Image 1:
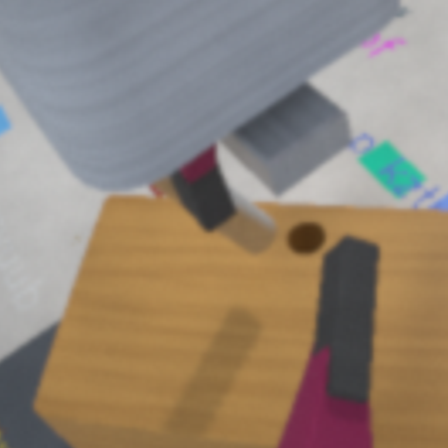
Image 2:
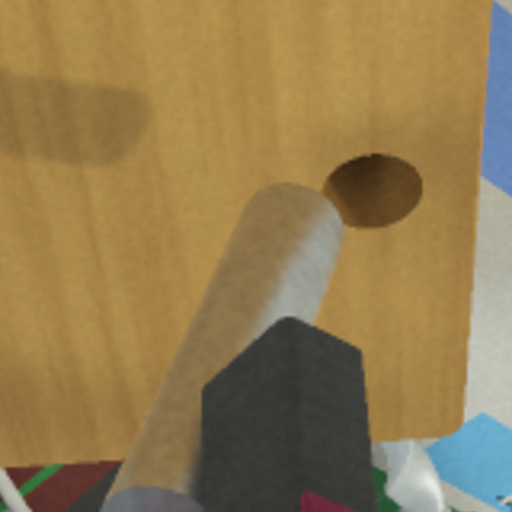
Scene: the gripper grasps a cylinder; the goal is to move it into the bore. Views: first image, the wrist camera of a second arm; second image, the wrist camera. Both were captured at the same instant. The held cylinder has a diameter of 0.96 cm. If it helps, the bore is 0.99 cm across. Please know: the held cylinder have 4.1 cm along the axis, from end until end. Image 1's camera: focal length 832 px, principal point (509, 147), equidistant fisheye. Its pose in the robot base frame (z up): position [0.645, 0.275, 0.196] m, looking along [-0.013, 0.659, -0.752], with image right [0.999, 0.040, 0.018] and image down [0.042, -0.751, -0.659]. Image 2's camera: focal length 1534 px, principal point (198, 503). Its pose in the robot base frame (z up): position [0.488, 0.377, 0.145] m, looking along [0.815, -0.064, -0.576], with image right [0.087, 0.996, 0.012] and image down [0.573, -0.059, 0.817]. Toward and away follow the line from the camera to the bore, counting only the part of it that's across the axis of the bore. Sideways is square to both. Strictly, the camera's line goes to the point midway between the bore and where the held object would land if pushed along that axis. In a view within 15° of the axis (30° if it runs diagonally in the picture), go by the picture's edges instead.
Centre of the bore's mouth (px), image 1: (306, 238)
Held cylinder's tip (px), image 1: (257, 234)
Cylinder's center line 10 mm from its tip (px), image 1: (235, 217)
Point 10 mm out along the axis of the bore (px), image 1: (298, 213)
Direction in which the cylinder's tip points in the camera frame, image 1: [0.23, 0.44, 0.87]
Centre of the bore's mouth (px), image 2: (372, 192)
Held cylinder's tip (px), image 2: (292, 230)
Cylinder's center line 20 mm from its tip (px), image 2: (237, 360)
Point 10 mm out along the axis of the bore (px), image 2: (380, 267)
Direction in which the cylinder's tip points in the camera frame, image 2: [0.26, -0.65, 0.71]
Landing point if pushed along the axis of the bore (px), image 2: (286, 138)
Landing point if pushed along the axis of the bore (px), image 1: (269, 264)
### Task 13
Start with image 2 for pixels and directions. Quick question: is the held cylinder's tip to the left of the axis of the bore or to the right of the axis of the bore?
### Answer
Left
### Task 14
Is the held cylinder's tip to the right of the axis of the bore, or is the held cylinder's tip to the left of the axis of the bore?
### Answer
Left
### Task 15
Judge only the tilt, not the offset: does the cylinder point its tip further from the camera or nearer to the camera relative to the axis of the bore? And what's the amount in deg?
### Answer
15 deg further
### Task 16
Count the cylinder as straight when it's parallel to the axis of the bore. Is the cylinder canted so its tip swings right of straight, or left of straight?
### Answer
Right
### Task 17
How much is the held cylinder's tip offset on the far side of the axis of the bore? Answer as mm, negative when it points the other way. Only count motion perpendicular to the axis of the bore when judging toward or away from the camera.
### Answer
-8.1
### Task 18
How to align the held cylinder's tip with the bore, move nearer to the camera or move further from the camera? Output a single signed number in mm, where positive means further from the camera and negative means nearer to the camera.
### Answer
+8.1
